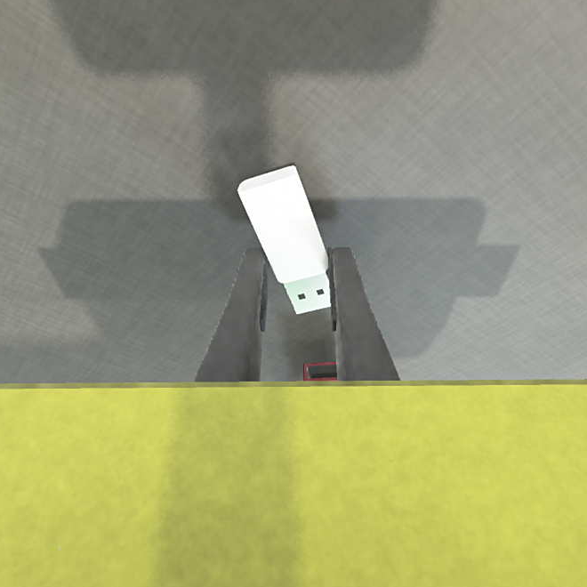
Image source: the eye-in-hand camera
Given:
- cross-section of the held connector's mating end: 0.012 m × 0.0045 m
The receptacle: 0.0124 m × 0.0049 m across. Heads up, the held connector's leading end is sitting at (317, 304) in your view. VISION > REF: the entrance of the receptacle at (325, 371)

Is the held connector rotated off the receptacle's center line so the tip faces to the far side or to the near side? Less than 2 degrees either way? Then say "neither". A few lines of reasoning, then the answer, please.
If it were straight, the held connector would be seen about 41° from end-on
It's seen about 54° from end-on
Its back end leans 54 - 41 = 13° to the far side, so its tip points to the near side
Final answer: near side
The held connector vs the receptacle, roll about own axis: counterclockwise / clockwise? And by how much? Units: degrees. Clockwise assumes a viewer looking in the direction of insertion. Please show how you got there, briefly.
Across its tip, its midline runs from (297, 309) to (337, 300)
Matched to the receptacle, that would run from (297, 309) to (337, 300)
So it's rolled about 0°
Final answer: 0 degrees
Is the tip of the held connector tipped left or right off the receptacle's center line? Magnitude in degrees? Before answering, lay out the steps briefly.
Tip at (317, 304)
30 mm back along its center line: (280, 213)
If it were straight, that would be at (307, 220)
The difference has a component of 26.9 px left
At about 4.19 px/mm, that's 26.9 / 4.19 = 6.4 mm
Its back end leans asin(6.4 / 30) = 12° that way, so its tip points right
Final answer: right, 12 degrees
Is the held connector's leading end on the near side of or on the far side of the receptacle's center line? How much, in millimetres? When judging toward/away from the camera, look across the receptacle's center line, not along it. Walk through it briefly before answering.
Tip at (317, 304), receptacle at (325, 371)
Gap along the axis ≈ 34.4 mm
Pushed straight in, it lands at (325, 371)
Its miss has a component of 0.0 px to the far side
Scale that way ≈ 2.56 px/mm
Offset = 0.0 / 2.56 = 0.0 mm
Final answer: 0.0 mm
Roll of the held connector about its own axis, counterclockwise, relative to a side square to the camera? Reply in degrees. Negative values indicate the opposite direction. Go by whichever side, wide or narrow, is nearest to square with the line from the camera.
-14
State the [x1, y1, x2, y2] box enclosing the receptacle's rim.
[307, 364, 344, 378]
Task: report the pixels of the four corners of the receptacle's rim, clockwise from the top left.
(307, 366), (343, 364), (344, 376), (307, 378)
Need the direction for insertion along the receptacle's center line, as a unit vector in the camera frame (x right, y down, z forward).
[0.09, 0.69, 0.71]
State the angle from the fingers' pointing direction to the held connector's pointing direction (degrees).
101 degrees
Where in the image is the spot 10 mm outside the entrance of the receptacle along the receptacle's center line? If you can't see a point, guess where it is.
(323, 354)
